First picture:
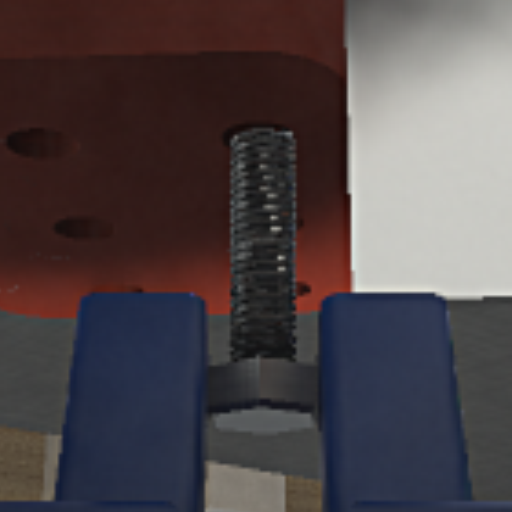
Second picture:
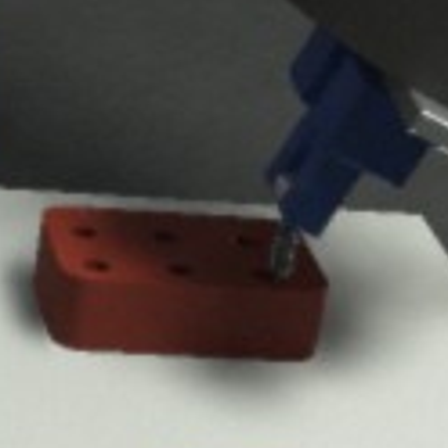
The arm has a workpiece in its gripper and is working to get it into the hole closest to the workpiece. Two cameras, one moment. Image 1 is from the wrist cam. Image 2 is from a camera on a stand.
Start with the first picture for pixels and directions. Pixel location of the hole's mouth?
[258, 138]
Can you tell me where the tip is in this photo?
[263, 140]
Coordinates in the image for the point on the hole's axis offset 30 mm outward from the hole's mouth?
[257, 454]
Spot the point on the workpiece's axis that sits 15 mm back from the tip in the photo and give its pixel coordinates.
[263, 295]
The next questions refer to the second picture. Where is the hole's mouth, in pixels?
[263, 275]
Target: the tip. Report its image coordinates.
[280, 270]
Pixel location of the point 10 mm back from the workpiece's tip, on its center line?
[287, 235]
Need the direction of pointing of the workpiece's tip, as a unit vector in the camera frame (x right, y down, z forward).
[-0.13, 0.88, 0.46]
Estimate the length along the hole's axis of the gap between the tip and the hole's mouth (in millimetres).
2
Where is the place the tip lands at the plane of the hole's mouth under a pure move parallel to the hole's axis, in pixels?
[279, 277]
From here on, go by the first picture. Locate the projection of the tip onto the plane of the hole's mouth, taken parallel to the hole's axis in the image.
[263, 119]
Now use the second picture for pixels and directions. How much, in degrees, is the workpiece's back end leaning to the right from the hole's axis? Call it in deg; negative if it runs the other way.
0
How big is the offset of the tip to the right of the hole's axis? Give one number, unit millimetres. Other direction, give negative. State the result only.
4
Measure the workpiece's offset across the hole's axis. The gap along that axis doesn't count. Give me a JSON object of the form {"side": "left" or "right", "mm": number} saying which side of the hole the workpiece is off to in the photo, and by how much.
{"side": "right", "mm": 4}
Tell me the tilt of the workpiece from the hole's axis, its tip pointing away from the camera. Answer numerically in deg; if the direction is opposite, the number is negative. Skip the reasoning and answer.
0
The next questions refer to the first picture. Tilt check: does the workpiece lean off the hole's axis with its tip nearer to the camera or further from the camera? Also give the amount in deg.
0°
